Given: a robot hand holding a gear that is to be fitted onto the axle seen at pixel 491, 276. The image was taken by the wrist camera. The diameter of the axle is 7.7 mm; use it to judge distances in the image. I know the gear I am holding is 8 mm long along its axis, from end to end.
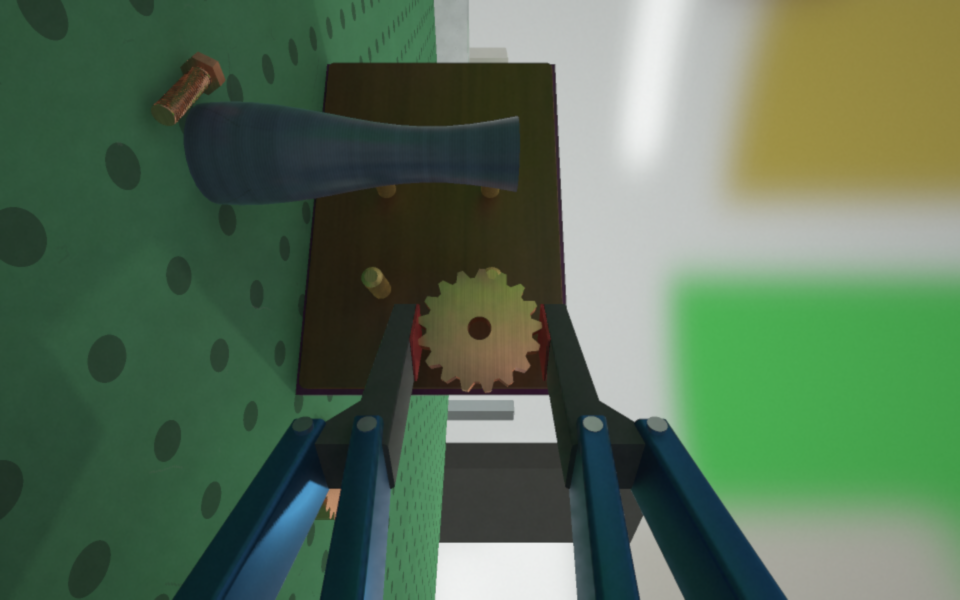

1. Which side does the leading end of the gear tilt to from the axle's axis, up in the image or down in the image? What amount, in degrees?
0°
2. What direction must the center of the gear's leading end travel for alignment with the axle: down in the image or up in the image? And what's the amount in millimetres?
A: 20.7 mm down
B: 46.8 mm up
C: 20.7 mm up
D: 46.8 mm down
C
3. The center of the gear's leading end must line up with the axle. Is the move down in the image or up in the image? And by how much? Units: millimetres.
Up, 20.7 mm
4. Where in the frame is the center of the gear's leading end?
(479, 332)
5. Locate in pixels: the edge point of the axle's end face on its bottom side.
(491, 282)
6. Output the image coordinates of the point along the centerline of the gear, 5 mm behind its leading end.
(479, 330)
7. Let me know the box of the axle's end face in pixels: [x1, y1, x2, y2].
[485, 269, 498, 282]
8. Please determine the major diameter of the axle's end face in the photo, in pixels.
13 px
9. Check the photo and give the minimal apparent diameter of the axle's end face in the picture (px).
13 px
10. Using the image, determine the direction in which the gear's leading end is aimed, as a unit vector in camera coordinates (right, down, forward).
[0.01, 0.25, 0.97]
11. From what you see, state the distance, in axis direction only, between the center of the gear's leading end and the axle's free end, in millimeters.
0.3 mm
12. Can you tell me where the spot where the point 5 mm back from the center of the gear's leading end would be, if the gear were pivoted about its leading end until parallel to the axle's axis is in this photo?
(479, 330)
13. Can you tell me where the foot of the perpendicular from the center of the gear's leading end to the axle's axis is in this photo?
(491, 275)
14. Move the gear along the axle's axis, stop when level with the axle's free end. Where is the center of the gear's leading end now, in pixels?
(479, 332)
